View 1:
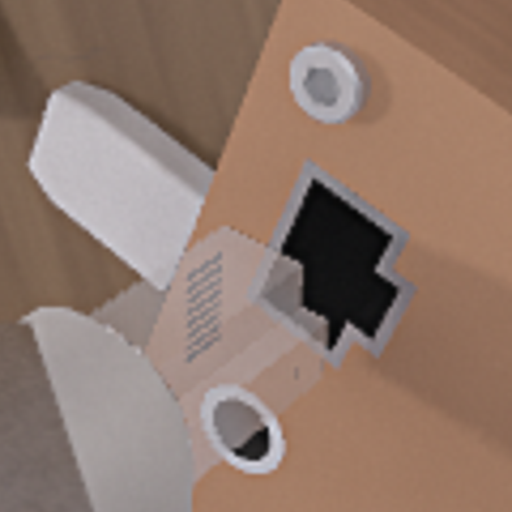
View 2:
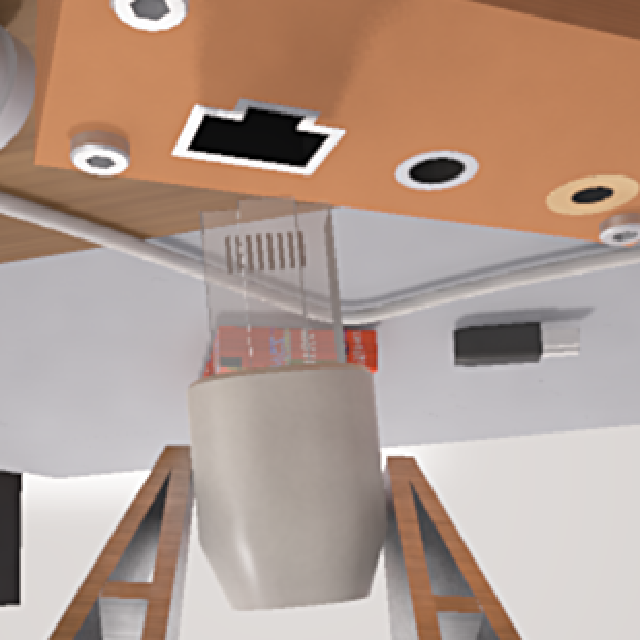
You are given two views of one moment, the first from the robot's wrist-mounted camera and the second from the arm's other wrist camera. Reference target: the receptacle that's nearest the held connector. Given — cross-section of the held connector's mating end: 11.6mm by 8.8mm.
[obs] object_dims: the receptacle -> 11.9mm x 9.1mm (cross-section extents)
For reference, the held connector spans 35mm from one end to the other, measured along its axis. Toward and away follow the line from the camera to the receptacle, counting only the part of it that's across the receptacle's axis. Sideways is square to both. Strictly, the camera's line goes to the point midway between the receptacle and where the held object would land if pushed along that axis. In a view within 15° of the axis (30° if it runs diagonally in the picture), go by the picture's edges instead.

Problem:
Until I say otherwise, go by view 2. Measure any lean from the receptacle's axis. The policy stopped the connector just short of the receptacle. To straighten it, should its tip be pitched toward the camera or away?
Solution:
Its tip should be pitched away from the camera.
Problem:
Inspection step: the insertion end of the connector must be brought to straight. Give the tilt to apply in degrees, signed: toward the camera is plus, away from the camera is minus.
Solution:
-5°
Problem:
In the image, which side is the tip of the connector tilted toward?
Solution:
Left
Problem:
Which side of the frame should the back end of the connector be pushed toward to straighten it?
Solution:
Left
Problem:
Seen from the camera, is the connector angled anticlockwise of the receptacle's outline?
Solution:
Yes
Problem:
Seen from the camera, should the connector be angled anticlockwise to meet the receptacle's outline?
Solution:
No
